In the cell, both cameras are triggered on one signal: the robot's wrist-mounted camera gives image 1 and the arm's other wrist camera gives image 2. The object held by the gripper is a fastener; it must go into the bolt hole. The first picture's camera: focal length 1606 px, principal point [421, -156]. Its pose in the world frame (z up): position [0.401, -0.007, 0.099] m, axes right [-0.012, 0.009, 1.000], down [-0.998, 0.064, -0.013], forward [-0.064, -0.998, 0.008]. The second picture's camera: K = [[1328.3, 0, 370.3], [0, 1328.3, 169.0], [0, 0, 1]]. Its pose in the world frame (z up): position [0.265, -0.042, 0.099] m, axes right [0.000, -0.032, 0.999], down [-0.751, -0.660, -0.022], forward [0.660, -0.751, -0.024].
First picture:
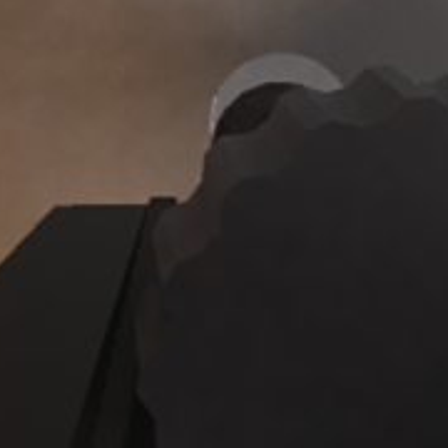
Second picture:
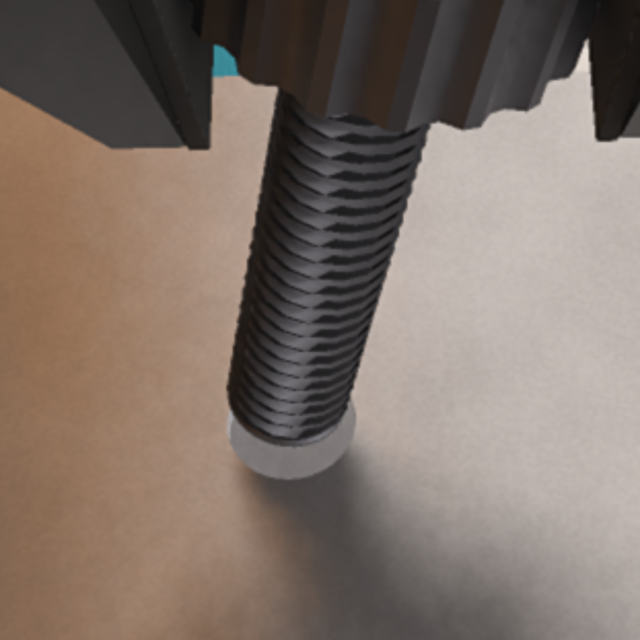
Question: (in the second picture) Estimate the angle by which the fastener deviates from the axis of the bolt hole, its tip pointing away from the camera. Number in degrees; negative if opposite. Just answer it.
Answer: -1
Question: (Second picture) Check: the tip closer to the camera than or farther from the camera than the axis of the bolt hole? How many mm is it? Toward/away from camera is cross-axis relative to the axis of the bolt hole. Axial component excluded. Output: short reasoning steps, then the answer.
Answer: The second picture: tip at [287, 396], bolt hole at [291, 420]
The first picture: tip at [277, 148], bolt hole at [282, 124]
Let g be the gap along the axis, d the offset away from the second picture's camera, and s the offset to the right in the second picture
s ≈ -0.1 mm
In the second picture it looks 3.1 mm out along the axis: 0.52 g + 0.86 d = 3.1
In the first picture it looks 2.7 mm out along the axis: 0.25 g - 0.85 d - 0.46 s = 2.7
Solving: g = 7.5 mm, d = -0.9 mm
Answer: Closer, 0.9 mm
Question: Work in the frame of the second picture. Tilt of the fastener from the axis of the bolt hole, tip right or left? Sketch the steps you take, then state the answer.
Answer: Tip at [287, 396]
50 mm back along its center line: [352, 115]
If it were straight, that would be at [246, 127]
The difference has a component of 106.9 px right
At about 10.04 px/mm, that's 106.9 / 10.04 = 10.6 mm
Its back end leans asin(10.6 / 50) = 12° that way, so its tip points left
Answer: Left
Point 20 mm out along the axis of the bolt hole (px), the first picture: [267, 169]
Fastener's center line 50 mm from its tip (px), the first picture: [354, 265]
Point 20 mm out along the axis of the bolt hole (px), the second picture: [278, 334]
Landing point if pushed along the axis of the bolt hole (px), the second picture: [291, 427]
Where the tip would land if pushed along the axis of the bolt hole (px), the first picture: [282, 132]
